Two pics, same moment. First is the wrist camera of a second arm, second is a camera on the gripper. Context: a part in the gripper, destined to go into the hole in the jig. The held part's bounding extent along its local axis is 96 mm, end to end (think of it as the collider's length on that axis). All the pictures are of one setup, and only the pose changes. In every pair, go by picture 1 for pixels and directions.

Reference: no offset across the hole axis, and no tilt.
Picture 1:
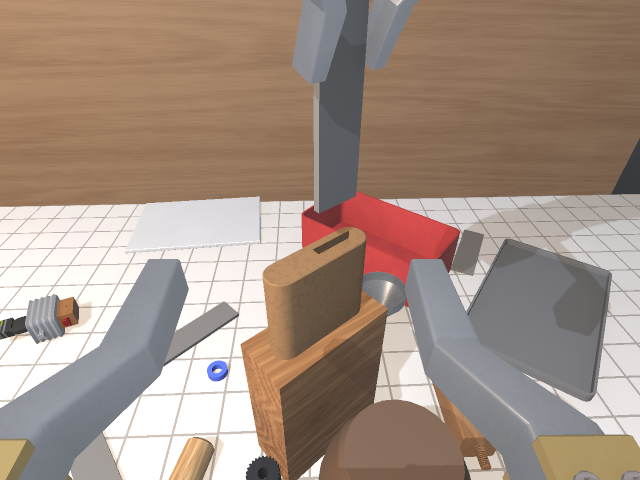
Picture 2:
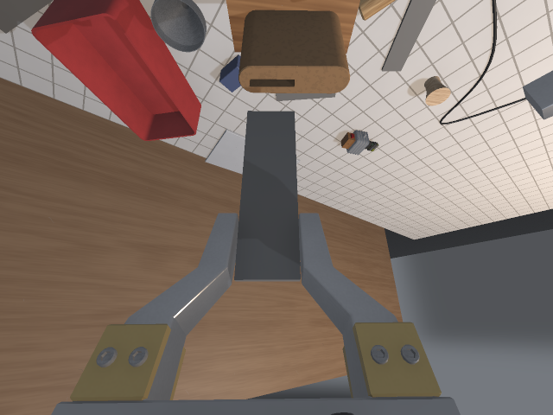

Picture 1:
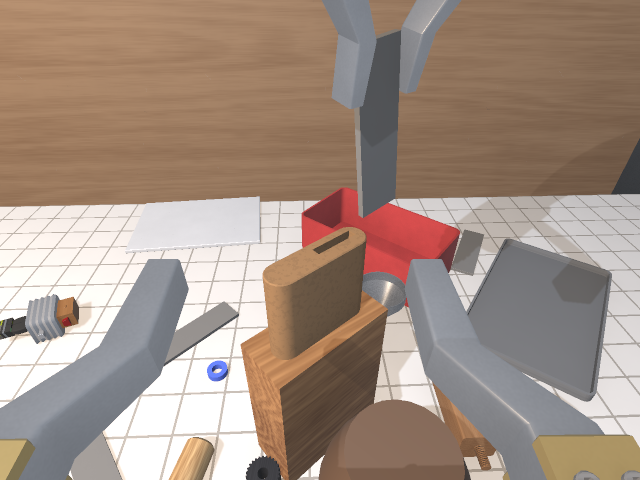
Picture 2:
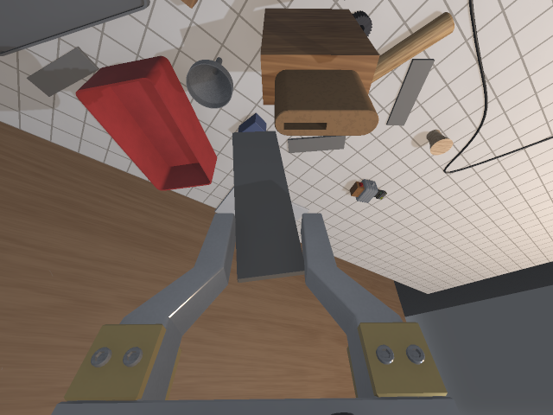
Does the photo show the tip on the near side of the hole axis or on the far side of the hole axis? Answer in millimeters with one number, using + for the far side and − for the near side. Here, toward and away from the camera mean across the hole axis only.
24.4

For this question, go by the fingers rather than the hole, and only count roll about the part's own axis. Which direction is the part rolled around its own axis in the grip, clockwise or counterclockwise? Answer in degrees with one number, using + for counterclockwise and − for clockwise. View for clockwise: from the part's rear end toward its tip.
-3
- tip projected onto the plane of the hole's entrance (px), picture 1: x=375, y=221

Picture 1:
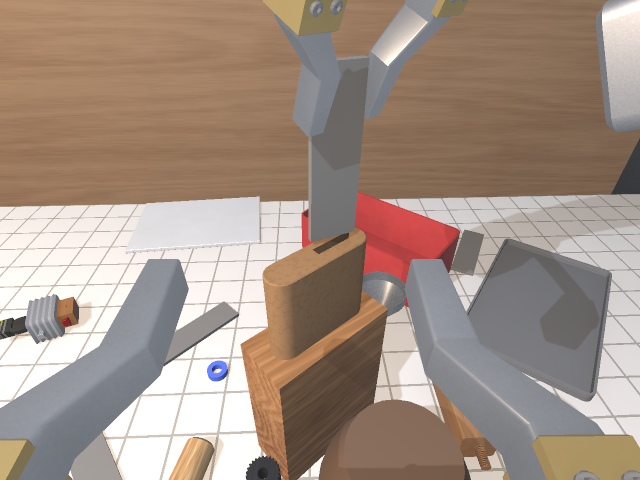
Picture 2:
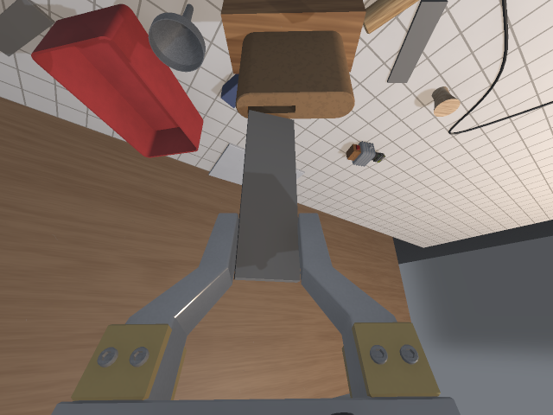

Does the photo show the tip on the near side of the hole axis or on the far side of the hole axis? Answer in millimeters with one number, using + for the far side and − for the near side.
1.8

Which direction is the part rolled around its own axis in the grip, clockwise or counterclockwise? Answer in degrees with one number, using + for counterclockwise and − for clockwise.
-16
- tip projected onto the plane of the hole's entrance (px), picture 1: x=331, y=239

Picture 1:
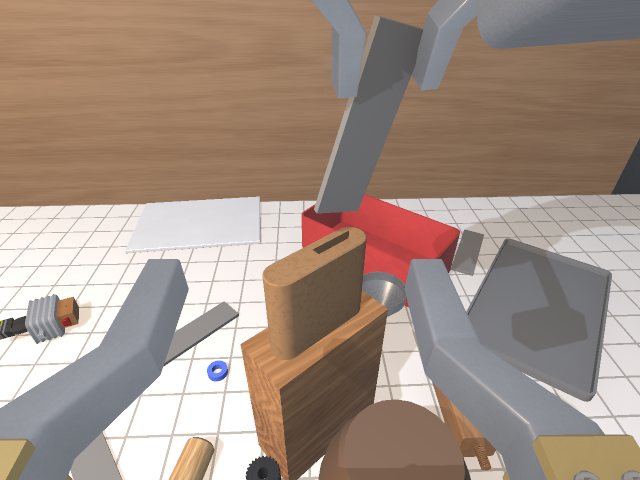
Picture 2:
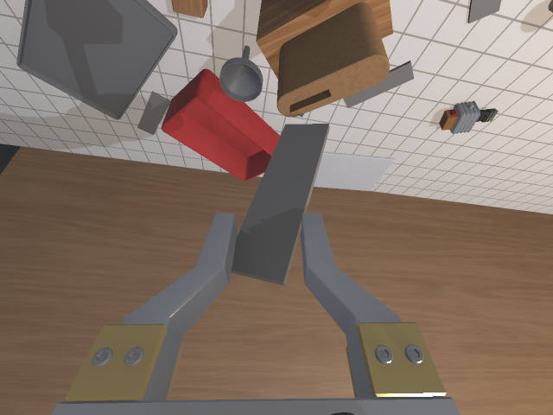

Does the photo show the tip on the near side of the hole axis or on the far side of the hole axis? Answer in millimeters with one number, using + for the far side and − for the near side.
2.2

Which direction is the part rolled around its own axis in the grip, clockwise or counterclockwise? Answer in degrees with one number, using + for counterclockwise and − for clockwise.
15
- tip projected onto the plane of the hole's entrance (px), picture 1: x=335, y=239

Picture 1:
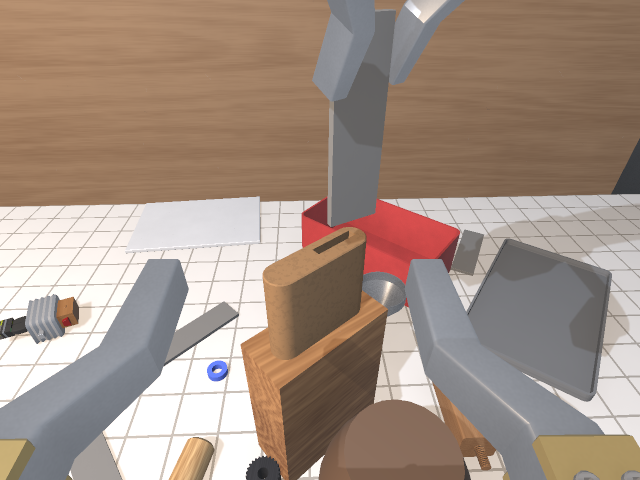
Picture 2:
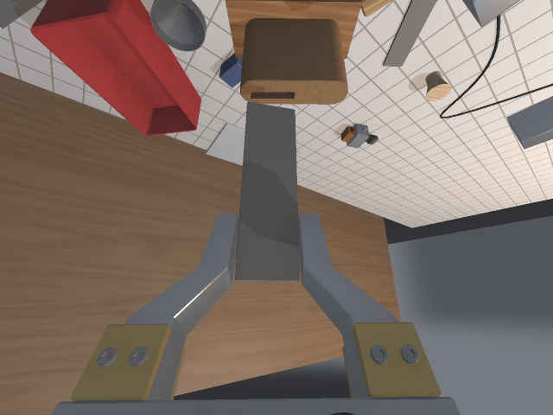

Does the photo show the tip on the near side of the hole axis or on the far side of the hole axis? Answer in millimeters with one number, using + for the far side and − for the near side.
-8.8

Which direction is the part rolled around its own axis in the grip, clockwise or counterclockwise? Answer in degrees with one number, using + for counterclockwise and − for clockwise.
-12
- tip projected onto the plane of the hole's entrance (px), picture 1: x=349, y=251
